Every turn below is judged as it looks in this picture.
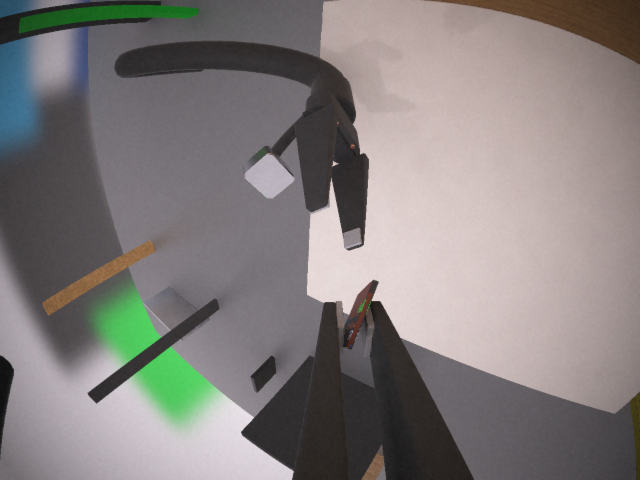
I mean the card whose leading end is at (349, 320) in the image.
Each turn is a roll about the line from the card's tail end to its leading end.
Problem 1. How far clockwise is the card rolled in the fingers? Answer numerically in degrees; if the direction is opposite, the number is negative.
+24
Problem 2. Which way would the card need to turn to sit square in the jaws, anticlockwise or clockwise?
anticlockwise
